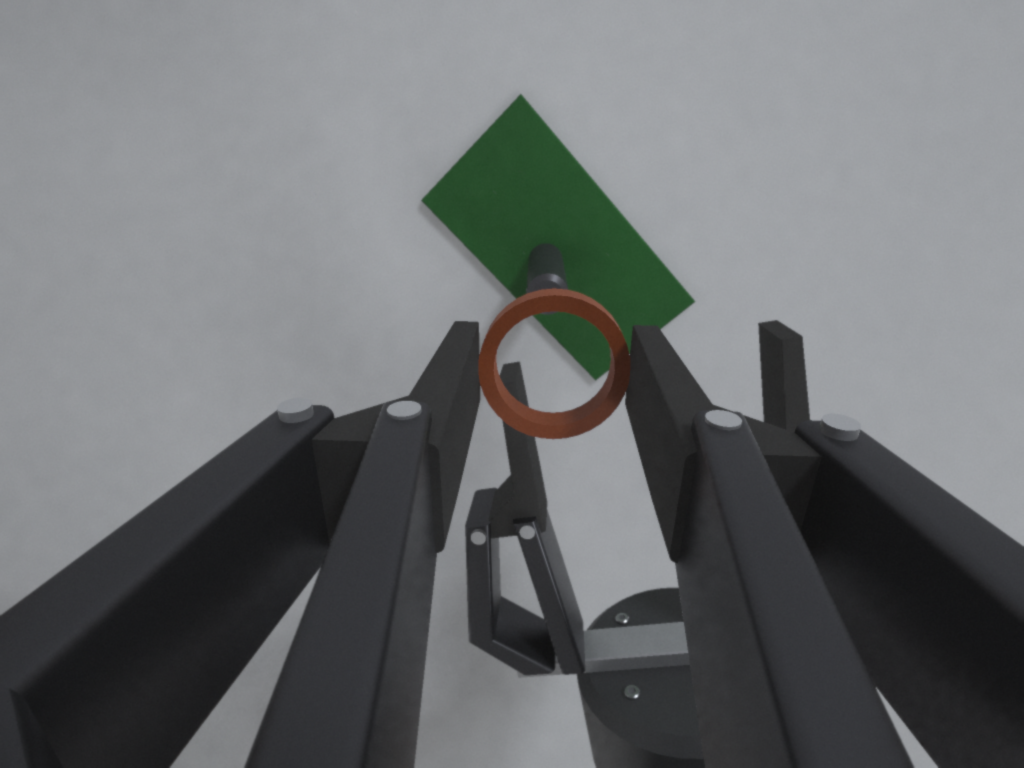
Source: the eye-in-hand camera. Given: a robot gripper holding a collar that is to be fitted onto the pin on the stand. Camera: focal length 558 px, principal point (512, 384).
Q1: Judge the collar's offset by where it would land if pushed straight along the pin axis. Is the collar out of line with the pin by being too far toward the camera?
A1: Yes
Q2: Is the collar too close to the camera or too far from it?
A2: Too close
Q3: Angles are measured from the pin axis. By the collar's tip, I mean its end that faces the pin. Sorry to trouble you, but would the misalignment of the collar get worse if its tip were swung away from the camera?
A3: Yes
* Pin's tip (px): (547, 295)
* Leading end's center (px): (553, 359)
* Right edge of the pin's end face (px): (563, 294)
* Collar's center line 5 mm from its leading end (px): (553, 367)
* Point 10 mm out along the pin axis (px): (548, 304)
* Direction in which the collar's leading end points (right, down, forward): [0.05, -0.35, 0.94]
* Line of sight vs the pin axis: 16.7 deg
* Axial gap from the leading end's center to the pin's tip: 73 mm
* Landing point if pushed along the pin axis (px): (547, 276)
